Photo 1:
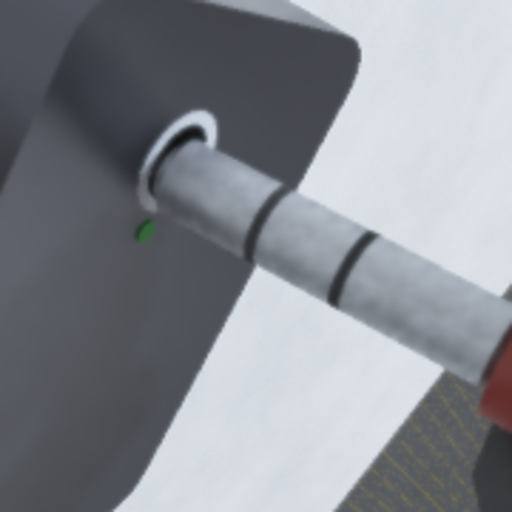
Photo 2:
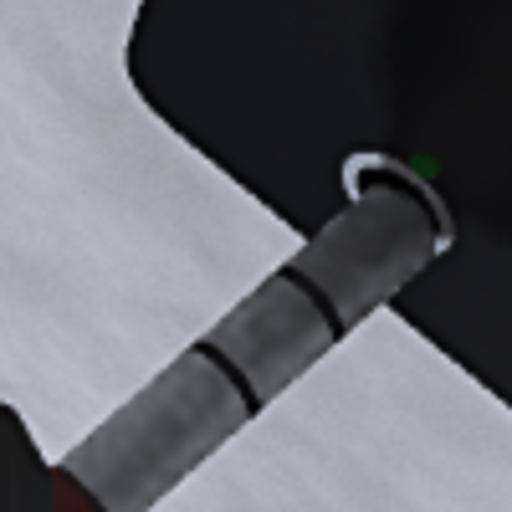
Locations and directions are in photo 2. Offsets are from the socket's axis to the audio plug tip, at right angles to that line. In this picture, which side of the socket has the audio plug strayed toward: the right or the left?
It has strayed toward the right.
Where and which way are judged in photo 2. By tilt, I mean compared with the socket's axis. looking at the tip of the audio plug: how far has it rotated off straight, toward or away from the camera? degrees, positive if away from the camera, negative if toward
-4°
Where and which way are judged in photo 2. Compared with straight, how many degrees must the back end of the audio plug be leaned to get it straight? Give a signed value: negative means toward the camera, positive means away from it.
-4°
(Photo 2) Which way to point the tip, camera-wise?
Away from the camera.
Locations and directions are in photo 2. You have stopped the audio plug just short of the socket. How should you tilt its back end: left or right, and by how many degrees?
Right, 7°
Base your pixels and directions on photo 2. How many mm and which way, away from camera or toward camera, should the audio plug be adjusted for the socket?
1 mm away from the camera.
